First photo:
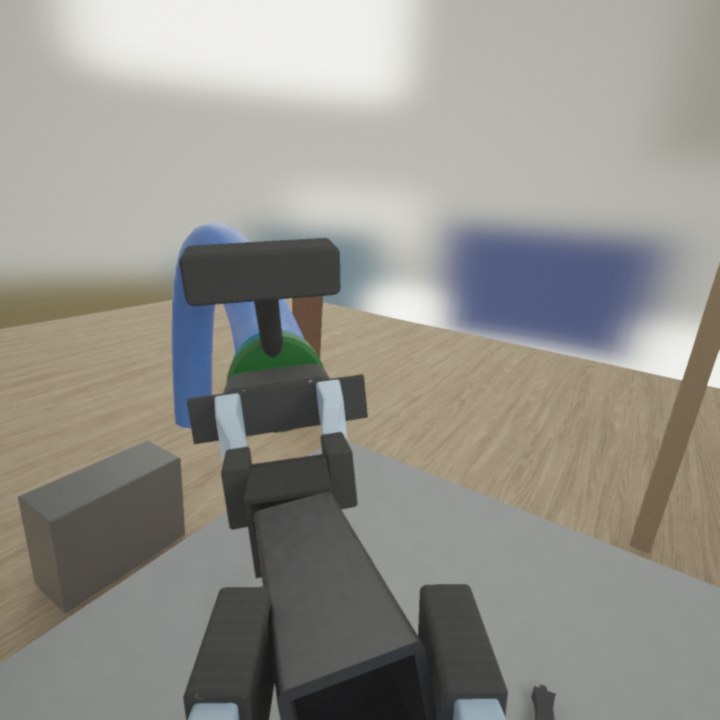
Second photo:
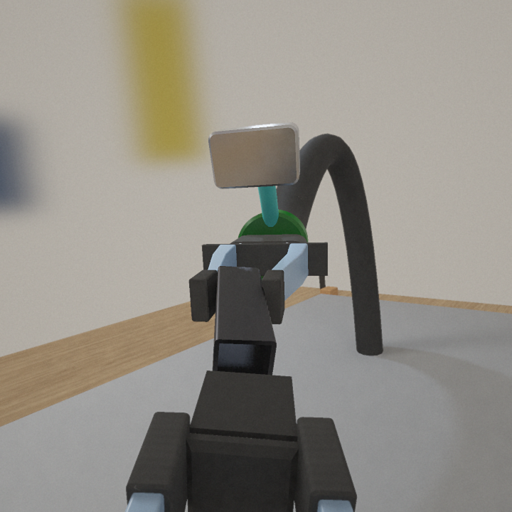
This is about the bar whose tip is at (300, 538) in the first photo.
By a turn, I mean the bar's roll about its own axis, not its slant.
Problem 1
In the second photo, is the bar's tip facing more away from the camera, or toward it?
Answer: Toward
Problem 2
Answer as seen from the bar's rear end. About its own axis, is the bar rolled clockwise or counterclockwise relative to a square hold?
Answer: Counterclockwise
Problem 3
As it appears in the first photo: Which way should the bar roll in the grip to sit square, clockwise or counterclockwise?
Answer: Clockwise
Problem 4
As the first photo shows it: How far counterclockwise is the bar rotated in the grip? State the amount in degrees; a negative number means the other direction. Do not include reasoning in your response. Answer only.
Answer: 10
